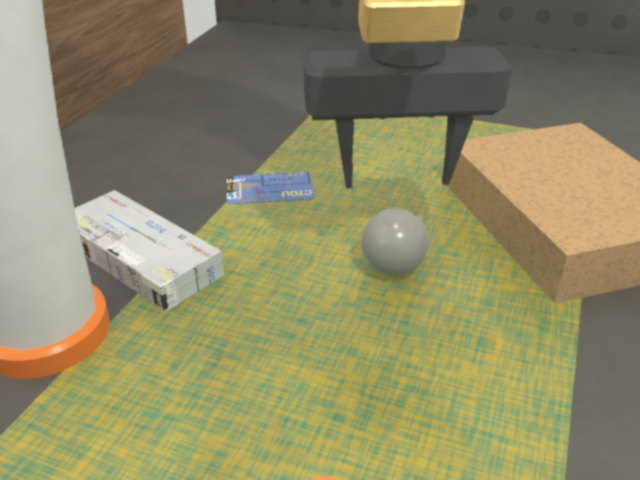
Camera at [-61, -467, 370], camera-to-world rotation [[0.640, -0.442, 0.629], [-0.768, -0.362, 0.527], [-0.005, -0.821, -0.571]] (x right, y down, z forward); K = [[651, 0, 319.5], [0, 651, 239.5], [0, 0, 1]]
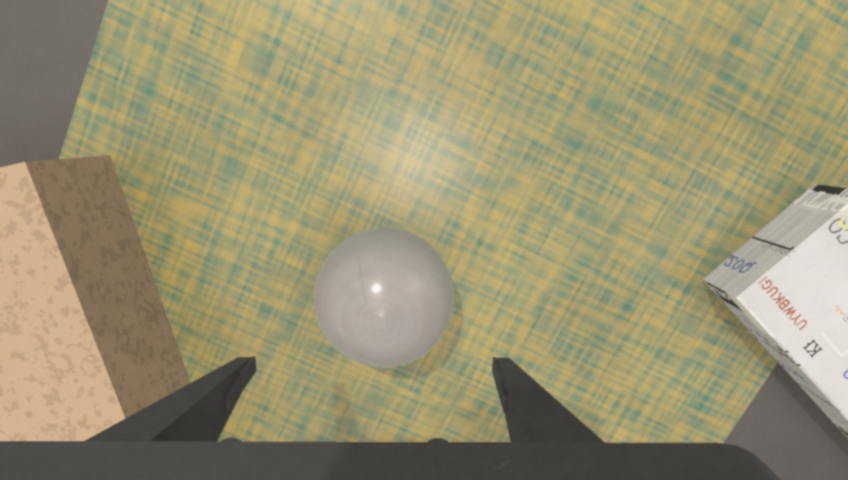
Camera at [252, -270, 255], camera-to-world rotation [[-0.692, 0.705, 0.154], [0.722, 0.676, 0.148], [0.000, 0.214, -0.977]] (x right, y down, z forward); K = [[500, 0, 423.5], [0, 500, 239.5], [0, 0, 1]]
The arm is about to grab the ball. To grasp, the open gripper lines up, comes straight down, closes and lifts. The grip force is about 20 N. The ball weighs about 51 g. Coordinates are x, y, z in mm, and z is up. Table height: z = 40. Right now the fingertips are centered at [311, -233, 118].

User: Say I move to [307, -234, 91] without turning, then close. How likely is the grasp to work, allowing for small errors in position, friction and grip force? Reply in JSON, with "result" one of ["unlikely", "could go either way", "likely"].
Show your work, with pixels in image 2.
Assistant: Open fingertips: [287, 318] and [489, 319]
Their height above the table: 51 mm
Way in: clear.
The fingers overlap it by 3 mm from their tips.
They meet a corner or a slope.
That's too steep for friction to hold.
Answer: {"result": "unlikely"}

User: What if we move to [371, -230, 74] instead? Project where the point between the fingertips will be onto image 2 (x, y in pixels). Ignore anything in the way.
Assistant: [289, 418]

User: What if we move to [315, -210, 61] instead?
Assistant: [423, 343]

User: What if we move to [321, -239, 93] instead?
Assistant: [351, 338]

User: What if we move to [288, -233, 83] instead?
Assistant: [427, 275]
